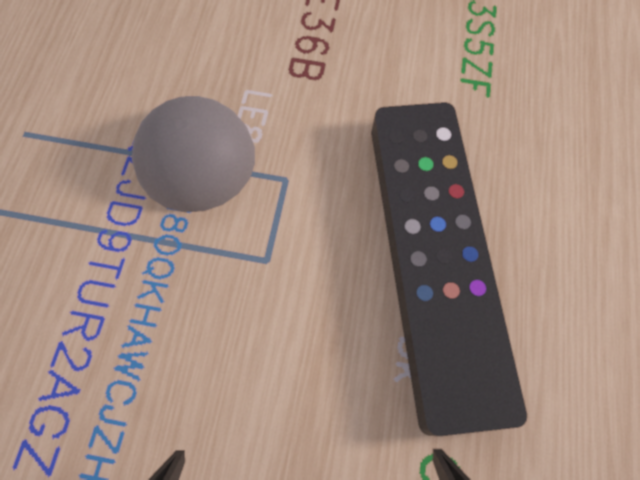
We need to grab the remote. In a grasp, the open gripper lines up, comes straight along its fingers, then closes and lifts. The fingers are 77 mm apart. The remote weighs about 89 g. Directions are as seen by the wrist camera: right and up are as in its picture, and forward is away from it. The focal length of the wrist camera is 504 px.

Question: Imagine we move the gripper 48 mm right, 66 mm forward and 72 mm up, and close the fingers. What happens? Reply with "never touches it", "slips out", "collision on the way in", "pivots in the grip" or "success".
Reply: never touches it
